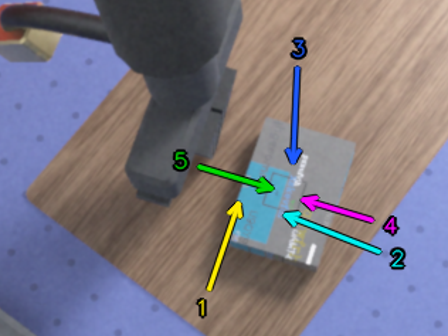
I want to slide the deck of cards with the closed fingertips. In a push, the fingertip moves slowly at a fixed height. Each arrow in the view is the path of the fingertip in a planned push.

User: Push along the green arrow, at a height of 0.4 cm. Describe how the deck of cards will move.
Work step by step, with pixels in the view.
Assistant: The push goes from (199, 166) to (270, 188).
In the view, it goes mostly right.
The center of mass is at (291, 194).
The push's line passes through the center of mass.
Pushing right, through the center of mass, slides it with almost no turn.
Answer: It slides along with almost no turn.
